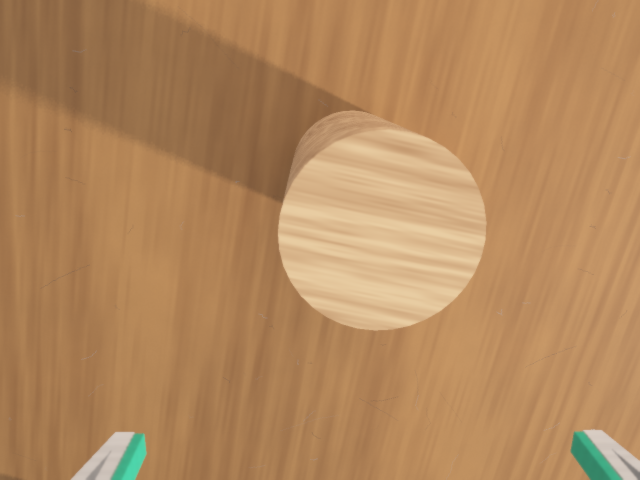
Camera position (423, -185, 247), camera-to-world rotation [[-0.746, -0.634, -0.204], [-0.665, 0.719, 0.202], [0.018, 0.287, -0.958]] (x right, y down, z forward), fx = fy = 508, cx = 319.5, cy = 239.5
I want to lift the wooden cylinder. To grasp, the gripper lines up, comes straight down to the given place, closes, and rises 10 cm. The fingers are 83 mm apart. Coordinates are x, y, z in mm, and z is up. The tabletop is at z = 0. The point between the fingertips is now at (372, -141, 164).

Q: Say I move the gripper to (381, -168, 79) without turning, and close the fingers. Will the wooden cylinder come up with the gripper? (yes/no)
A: yes
